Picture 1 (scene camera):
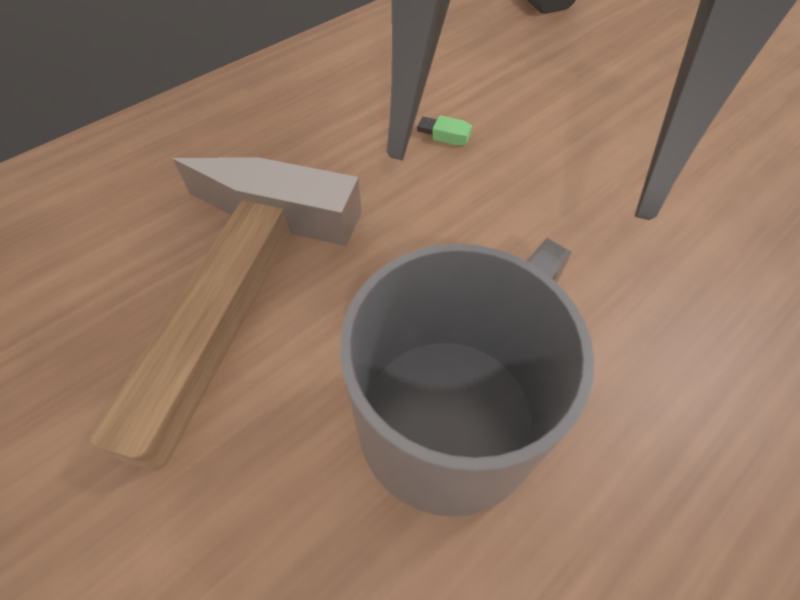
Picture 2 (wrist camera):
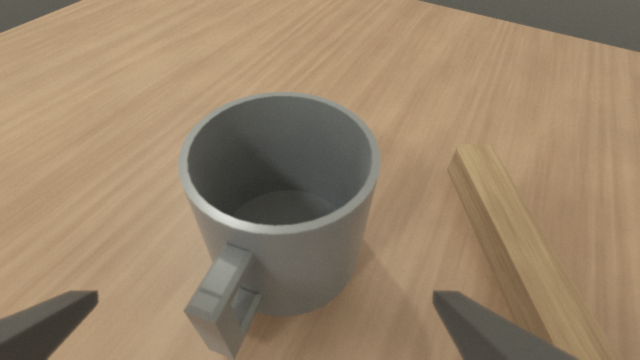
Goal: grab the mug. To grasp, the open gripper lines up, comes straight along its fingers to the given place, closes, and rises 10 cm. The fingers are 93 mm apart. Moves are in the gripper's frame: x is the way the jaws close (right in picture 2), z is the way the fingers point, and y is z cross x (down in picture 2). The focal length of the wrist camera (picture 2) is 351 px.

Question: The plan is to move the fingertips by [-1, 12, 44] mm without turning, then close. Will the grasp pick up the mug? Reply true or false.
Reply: true

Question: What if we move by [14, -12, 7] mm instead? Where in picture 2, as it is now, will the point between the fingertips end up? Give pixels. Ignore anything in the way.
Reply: [318, 245]

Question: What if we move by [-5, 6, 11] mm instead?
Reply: [257, 298]

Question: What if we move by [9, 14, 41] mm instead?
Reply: [302, 280]

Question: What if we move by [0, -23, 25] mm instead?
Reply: [276, 198]
